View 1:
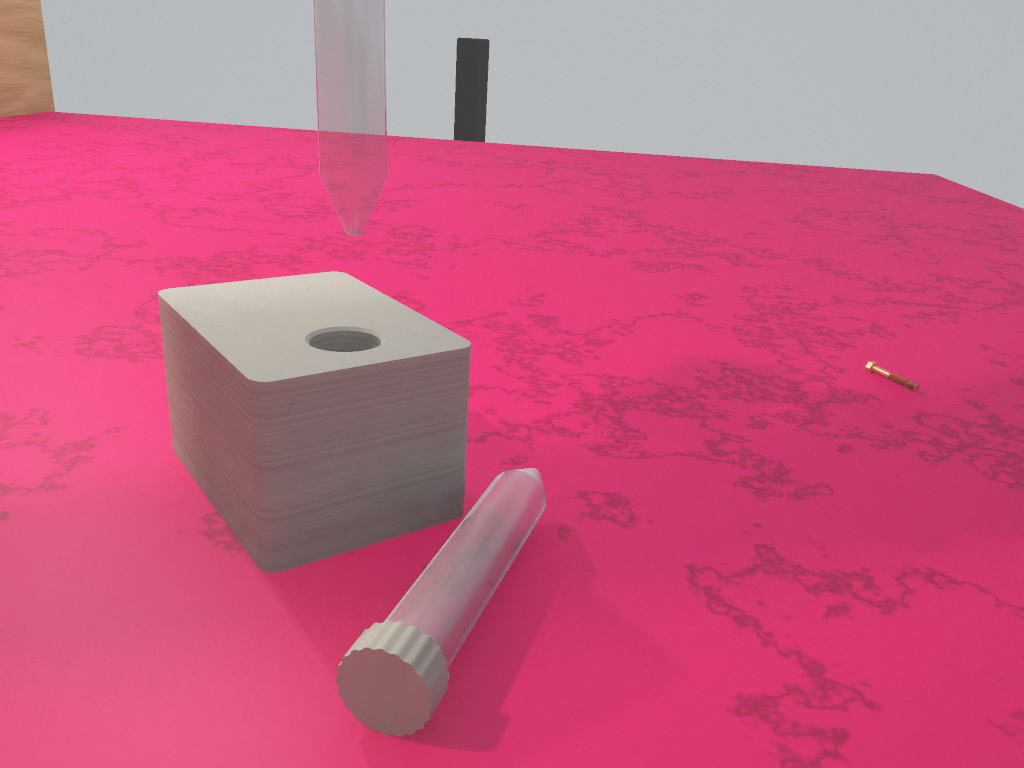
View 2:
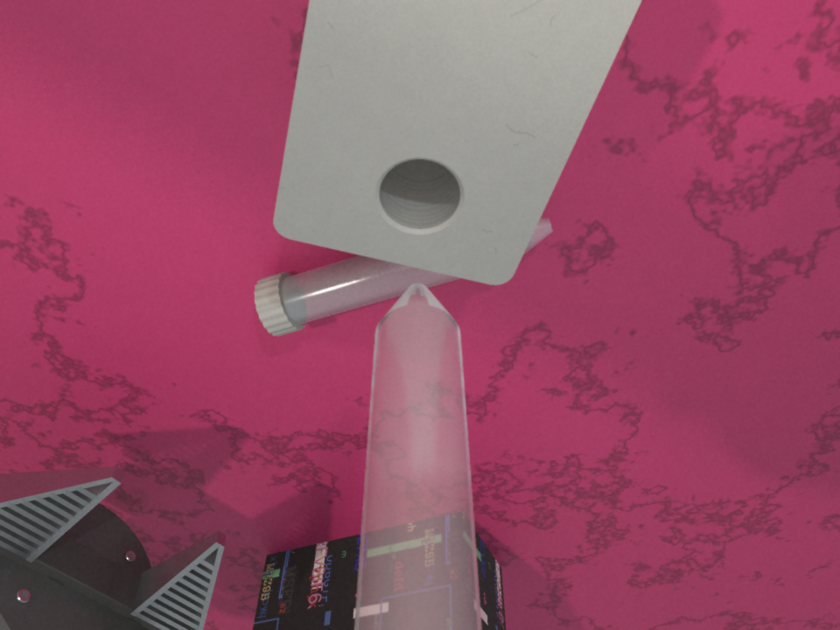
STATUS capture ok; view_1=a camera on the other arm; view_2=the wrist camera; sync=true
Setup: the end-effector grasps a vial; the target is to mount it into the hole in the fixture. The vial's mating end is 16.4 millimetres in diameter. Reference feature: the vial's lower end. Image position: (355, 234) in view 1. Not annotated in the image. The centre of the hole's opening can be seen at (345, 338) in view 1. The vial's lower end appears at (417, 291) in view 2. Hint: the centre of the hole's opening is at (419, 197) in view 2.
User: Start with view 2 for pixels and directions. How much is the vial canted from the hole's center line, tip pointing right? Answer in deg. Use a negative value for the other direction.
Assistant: -1

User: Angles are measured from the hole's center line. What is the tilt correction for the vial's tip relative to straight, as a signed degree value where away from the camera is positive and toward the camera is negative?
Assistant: -3°

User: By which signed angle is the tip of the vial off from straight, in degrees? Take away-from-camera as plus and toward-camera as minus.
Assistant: +3°

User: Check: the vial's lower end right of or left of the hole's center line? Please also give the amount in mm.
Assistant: right, 0.1 mm

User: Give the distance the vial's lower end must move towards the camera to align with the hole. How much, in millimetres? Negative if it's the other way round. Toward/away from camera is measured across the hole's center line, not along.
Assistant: 4.2

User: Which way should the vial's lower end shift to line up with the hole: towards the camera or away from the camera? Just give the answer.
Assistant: towards

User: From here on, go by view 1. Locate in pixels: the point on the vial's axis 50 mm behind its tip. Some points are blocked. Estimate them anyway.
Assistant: (349, 18)

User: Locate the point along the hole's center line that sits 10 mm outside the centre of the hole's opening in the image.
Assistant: (344, 302)

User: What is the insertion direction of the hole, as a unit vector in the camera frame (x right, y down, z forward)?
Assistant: [-0.06, 0.93, 0.37]

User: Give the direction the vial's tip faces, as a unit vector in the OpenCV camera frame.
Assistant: [-0.03, 0.94, 0.33]

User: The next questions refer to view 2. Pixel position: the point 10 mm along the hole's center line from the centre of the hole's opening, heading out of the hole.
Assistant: (419, 222)

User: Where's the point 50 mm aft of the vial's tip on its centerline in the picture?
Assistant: (417, 489)

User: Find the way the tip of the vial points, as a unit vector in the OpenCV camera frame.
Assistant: [0.00, -0.64, 0.77]

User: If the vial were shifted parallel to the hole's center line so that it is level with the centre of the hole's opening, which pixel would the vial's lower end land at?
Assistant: (419, 213)

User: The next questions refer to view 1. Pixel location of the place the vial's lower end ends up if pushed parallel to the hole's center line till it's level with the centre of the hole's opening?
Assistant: (356, 342)
